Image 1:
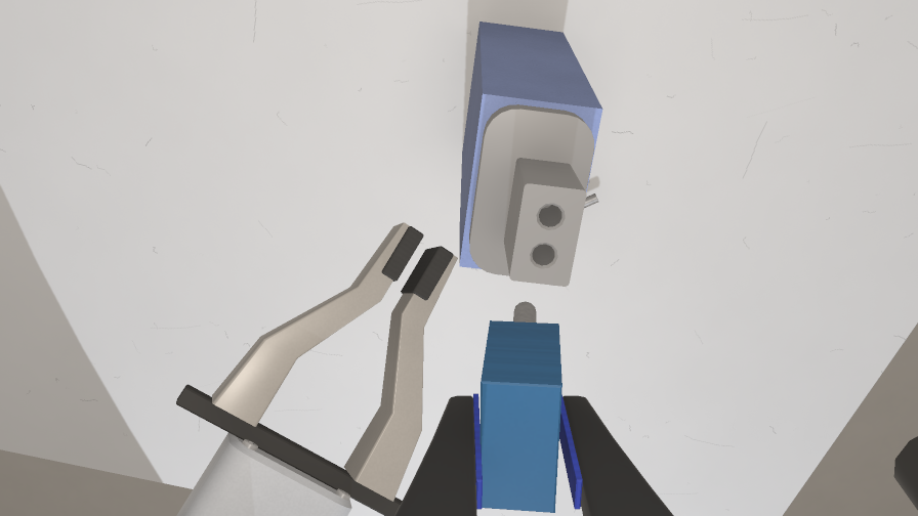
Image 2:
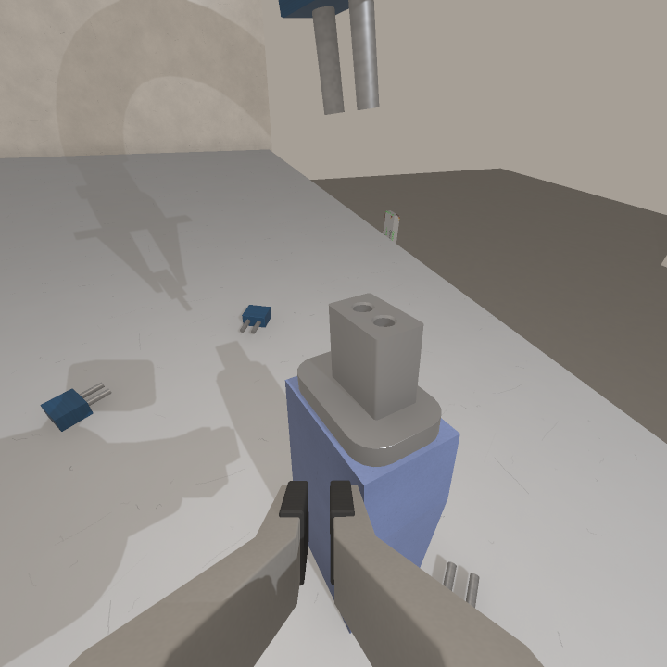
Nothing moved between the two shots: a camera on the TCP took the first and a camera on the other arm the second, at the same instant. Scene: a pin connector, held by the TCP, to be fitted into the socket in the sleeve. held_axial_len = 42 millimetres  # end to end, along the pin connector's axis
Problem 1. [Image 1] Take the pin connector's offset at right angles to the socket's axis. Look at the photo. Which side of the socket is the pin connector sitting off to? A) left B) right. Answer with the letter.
A
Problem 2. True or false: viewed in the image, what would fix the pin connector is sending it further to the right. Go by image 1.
True
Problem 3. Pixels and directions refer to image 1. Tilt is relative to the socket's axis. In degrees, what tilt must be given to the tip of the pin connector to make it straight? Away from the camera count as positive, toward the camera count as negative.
-2°
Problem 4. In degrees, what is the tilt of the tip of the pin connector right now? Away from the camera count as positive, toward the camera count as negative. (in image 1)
+2°
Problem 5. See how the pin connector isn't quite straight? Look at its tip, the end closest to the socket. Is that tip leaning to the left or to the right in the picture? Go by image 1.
Right
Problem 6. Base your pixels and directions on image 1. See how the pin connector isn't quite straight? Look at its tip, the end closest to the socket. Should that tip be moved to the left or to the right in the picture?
Left
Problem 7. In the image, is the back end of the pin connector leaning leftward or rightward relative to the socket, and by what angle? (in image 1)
Leftward, 6°
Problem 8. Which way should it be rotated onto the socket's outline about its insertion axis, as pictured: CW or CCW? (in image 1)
CW
